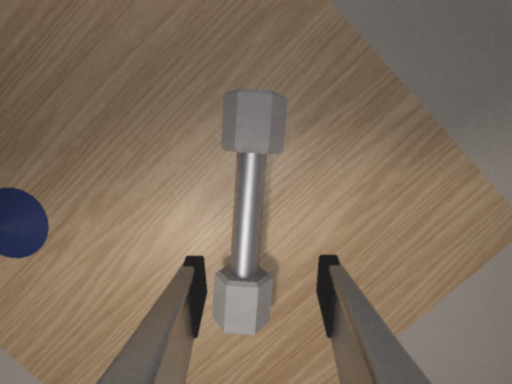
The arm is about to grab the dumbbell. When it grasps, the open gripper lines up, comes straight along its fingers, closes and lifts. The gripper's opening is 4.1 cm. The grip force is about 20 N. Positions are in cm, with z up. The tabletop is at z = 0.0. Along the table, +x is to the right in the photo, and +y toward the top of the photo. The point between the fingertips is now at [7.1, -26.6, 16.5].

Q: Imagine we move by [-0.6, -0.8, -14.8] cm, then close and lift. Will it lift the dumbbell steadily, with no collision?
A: Yes

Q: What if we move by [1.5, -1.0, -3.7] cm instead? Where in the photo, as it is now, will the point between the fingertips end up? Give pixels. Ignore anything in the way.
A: [292, 263]

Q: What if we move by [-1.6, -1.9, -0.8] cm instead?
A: [220, 309]

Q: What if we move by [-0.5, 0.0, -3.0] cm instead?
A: [249, 247]

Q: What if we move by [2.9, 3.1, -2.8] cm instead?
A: [326, 182]
